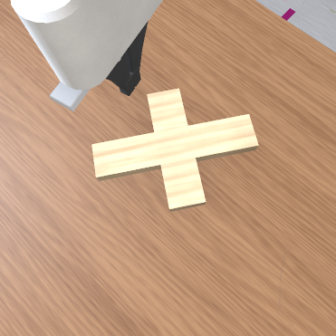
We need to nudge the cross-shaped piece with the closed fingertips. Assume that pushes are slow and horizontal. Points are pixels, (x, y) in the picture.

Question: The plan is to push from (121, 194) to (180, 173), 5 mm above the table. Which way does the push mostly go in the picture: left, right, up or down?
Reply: right

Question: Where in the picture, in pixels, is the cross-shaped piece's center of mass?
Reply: (174, 147)

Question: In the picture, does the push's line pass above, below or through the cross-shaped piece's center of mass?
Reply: Below it

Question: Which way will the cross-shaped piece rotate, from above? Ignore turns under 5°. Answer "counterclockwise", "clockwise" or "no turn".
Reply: counterclockwise
